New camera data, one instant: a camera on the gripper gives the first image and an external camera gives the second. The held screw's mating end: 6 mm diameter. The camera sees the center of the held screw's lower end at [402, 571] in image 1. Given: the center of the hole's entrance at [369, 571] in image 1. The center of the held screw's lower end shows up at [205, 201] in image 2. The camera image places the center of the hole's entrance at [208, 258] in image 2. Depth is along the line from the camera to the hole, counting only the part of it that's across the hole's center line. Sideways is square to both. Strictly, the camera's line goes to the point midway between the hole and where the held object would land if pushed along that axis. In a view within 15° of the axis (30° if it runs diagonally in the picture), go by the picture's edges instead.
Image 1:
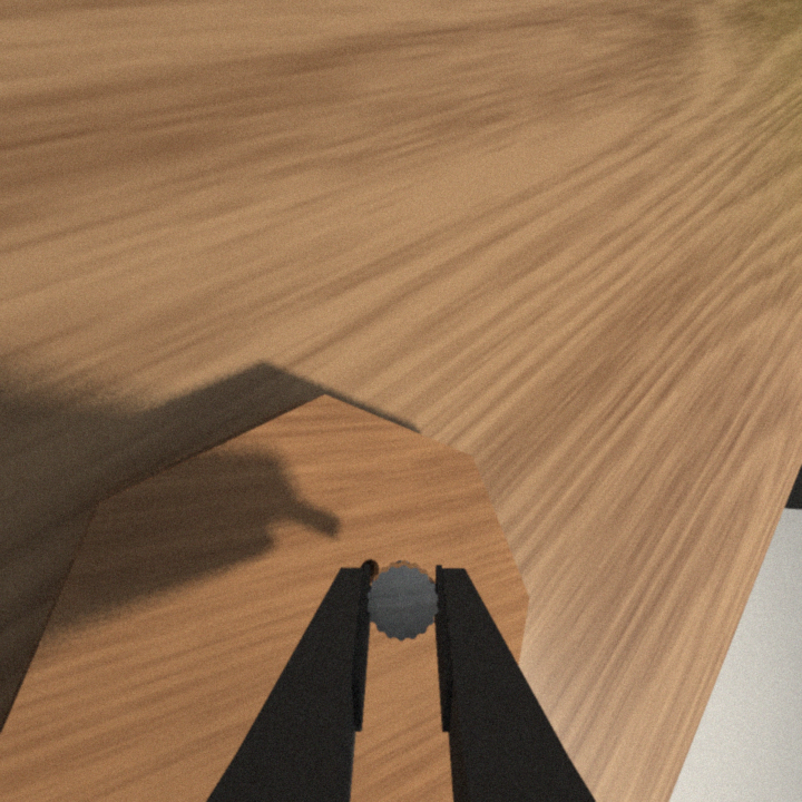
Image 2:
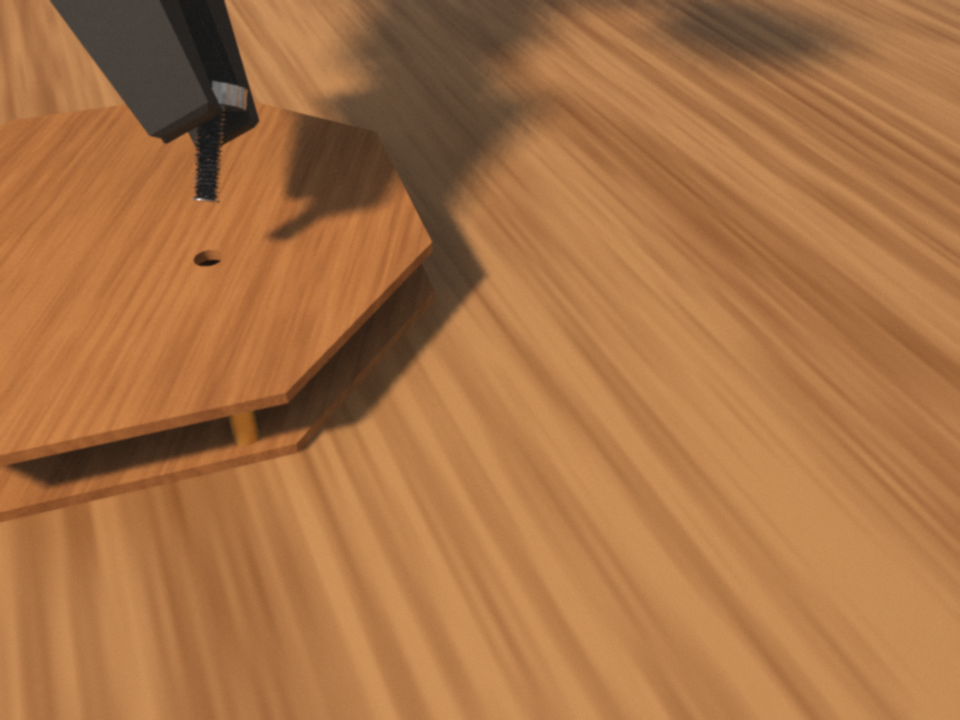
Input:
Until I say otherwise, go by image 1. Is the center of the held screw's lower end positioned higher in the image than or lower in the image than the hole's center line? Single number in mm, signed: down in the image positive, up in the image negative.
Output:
-3.0
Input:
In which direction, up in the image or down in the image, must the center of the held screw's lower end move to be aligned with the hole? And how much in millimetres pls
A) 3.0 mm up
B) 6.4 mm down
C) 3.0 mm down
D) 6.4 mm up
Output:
C
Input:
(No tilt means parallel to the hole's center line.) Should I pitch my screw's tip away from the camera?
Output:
No.
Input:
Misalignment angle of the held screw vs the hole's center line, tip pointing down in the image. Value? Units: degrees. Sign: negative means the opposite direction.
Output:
-14
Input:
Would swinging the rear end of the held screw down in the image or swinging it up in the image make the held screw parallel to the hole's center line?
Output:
up
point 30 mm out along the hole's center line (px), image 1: [437, 599]
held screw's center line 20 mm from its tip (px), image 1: [402, 596]
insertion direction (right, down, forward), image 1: [-0.56, 0.09, 0.82]
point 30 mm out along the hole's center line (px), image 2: [178, 137]
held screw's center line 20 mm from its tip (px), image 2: [211, 105]
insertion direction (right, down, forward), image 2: [0.01, 0.75, 0.66]
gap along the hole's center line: 15.5 mm
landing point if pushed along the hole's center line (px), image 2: [219, 260]
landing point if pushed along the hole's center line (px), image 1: [371, 560]
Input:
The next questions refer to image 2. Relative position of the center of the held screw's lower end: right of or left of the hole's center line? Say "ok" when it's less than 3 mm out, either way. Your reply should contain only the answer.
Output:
ok
